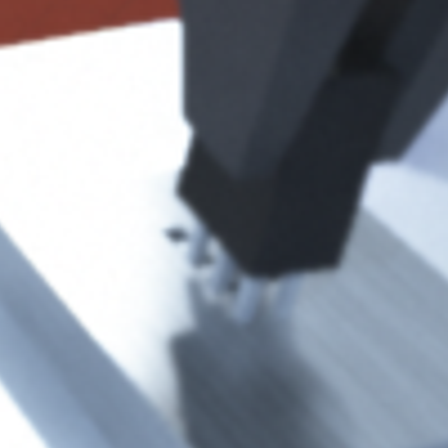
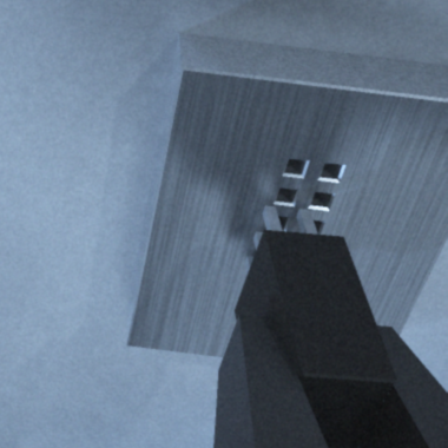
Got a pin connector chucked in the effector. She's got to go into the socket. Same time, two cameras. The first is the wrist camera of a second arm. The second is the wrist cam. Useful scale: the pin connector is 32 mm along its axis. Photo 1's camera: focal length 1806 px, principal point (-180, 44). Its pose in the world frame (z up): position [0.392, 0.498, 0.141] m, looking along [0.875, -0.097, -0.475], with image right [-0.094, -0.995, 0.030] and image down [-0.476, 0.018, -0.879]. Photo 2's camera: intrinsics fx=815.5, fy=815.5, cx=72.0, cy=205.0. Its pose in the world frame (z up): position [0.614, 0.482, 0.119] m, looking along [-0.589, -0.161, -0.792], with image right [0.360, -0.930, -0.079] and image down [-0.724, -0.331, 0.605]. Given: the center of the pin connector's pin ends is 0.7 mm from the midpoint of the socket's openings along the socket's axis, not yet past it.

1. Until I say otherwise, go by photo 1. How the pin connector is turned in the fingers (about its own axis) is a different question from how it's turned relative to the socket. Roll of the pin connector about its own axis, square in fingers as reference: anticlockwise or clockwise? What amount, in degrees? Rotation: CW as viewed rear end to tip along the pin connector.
0 degrees
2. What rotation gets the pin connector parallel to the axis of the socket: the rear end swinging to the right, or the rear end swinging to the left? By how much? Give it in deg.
6 degrees left
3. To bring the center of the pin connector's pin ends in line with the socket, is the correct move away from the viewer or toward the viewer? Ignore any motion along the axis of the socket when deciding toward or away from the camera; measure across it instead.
away
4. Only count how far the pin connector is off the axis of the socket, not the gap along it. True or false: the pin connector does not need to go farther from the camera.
False
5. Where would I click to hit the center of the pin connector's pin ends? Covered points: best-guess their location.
(236, 287)
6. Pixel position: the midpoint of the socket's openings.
(220, 254)
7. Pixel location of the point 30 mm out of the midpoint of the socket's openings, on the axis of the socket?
(258, 22)
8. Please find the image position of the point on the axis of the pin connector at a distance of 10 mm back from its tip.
(258, 213)
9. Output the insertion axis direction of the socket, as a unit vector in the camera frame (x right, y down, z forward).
[-0.03, 0.88, 0.48]
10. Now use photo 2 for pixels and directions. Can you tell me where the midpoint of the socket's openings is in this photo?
(304, 199)
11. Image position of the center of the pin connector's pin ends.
(276, 237)
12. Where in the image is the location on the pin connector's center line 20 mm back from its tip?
(305, 341)
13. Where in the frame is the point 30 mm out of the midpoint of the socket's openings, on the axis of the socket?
(342, 354)
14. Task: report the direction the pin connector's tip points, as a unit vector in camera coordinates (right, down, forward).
[0.00, -0.65, 0.76]
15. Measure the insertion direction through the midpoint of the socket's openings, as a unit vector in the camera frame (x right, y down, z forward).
[0.08, -0.60, 0.79]
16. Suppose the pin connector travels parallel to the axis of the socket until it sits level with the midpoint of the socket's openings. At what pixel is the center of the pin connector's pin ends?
(275, 234)
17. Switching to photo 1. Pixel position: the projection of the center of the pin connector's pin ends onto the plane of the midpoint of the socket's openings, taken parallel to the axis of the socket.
(235, 293)
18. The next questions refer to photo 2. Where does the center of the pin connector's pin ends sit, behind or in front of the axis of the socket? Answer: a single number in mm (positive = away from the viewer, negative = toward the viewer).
5.5
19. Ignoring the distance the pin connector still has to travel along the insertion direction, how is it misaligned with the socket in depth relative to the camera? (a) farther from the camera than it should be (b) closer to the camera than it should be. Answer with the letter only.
a
